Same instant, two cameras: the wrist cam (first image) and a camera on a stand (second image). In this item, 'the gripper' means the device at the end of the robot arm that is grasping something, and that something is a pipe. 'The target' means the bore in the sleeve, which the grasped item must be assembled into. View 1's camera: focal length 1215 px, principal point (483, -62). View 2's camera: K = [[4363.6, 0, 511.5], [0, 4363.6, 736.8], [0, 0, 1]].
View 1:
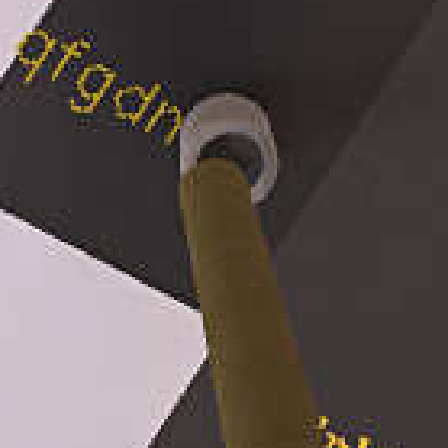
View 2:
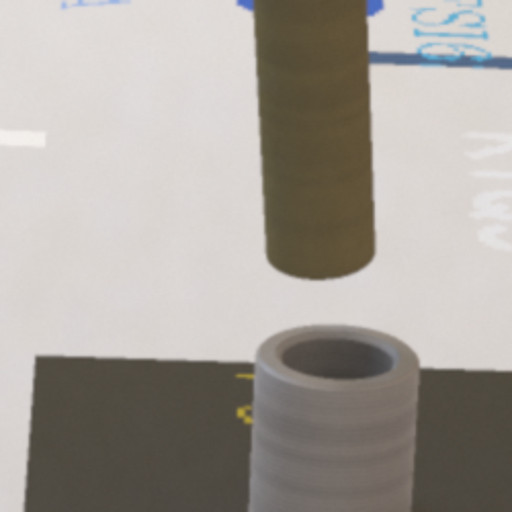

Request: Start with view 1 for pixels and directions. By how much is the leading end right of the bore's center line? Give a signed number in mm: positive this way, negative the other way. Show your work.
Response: Leading end at (213, 188), bore at (230, 166)
Gap along the axis ≈ 9.7 mm
Pushed straight in, it lands at (211, 170)
Its miss has a component of 19.0 px left
Scale that way ≈ 6.17 px/mm
Offset = 19.0 / 6.17 = 3.1 mm
So: -3.1

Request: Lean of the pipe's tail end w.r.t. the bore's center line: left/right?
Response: right

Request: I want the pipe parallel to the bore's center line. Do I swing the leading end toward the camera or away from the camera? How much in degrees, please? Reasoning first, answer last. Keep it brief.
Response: If it were straight, the pipe would be seen about 19° from end-on
It's seen about 28° from end-on
Its tail end leans 28 - 19 = 9° away from the camera, so its leading end points toward the camera
So: away, 9 degrees
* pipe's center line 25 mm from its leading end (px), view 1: (233, 271)
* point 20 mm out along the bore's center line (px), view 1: (236, 207)
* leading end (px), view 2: (320, 252)
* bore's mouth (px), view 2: (337, 354)
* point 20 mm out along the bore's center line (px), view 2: (347, 160)
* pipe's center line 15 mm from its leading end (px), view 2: (314, 114)
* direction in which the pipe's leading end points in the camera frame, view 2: [0.01, 0.80, 0.60]
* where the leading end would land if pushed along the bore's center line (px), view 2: (316, 344)
